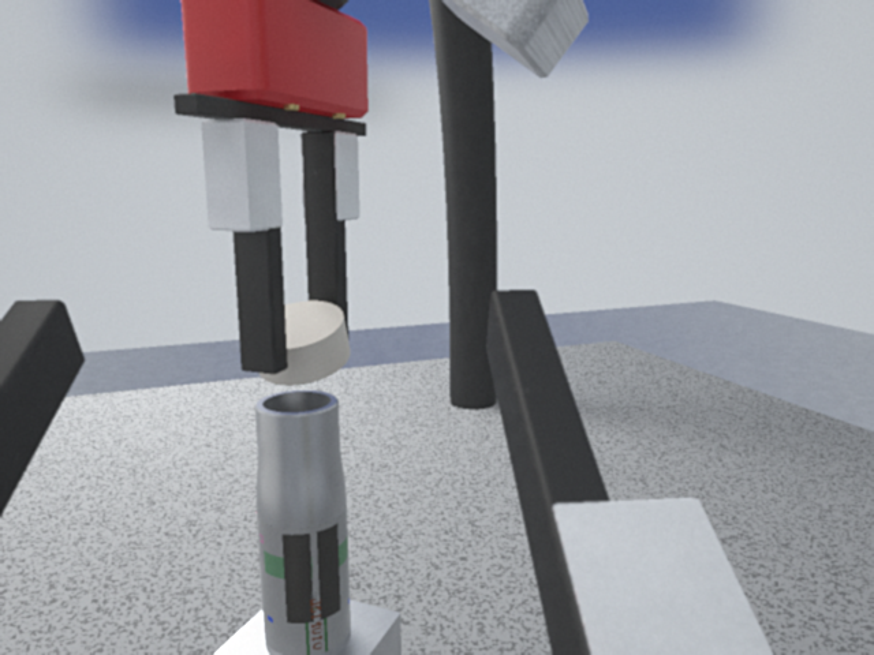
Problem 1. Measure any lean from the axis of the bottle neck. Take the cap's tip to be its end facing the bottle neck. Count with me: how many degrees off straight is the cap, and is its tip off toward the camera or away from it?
17 degrees, away from the camera.
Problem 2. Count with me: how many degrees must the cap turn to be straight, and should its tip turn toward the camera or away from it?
17 degrees, toward the camera.
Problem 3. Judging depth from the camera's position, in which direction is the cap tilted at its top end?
Toward the camera's position
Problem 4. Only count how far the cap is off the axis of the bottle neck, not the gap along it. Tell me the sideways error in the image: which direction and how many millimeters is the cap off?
Right, 4 mm
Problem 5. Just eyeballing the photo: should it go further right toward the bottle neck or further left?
It should go further left.
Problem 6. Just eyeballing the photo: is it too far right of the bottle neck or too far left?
It's too far right.
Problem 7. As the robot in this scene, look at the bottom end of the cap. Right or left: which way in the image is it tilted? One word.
right
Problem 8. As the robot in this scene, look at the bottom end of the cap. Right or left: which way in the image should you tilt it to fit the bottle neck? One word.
left
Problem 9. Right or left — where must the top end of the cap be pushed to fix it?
It must be pushed to the right.
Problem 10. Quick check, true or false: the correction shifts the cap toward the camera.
True
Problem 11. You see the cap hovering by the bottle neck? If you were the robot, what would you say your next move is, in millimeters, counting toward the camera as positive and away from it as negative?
+8 mm
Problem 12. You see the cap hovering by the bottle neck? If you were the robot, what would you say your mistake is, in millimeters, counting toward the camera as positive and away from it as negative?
-8 mm
